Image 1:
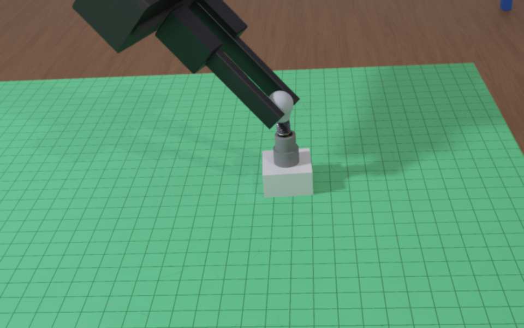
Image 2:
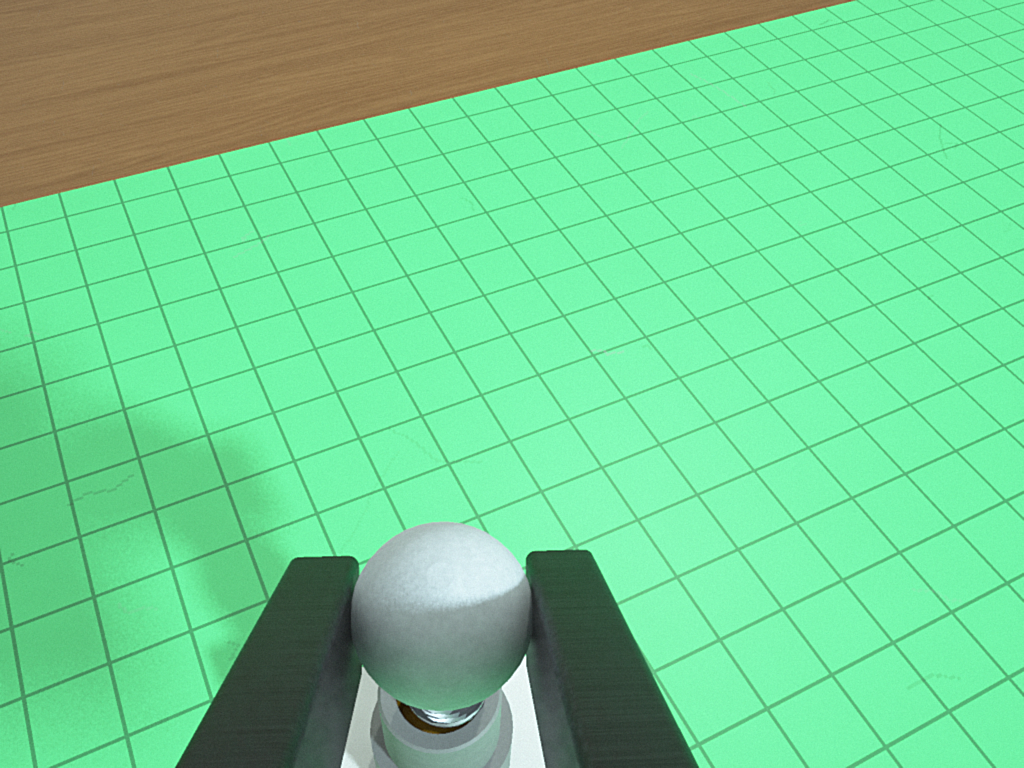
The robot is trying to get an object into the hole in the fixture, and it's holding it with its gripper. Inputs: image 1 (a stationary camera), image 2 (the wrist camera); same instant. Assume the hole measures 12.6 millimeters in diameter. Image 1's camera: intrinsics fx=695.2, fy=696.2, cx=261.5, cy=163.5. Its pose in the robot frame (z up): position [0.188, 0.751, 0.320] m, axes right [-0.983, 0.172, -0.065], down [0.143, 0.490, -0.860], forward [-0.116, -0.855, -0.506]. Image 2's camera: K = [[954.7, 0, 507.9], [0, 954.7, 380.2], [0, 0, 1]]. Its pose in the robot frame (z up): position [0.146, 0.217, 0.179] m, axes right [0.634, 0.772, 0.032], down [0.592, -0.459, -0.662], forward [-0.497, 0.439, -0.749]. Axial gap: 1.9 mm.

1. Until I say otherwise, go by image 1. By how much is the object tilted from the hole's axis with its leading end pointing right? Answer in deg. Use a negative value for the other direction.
5
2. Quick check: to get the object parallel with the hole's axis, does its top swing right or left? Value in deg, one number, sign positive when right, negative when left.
5
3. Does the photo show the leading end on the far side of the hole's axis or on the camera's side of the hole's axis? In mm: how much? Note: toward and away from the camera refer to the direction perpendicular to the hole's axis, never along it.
camera's side, 1 mm
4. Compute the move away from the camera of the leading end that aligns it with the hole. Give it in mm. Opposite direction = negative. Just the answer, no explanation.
1
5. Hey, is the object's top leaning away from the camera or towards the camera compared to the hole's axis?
away
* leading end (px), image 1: [284, 132]
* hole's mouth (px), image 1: [285, 134]
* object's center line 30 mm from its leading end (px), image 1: [279, 99]
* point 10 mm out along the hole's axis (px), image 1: [284, 123]
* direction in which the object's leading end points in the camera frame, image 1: [0.14, 0.87, 0.46]
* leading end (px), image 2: [446, 686]
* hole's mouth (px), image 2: [440, 689]
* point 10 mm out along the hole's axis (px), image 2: [438, 658]
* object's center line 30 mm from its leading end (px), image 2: [441, 598]
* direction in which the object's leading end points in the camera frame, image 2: [-0.03, 0.59, 0.81]
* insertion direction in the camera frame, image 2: [-0.03, 0.66, 0.75]
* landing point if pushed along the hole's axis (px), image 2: [446, 691]
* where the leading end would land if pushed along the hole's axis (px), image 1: [284, 134]
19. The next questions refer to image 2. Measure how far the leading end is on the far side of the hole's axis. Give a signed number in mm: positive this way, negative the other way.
0
